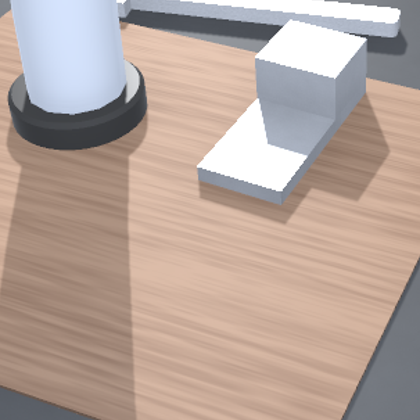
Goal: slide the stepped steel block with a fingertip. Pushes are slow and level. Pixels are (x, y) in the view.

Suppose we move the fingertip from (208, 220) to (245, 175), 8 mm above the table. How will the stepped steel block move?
It slides along with almost no turn.
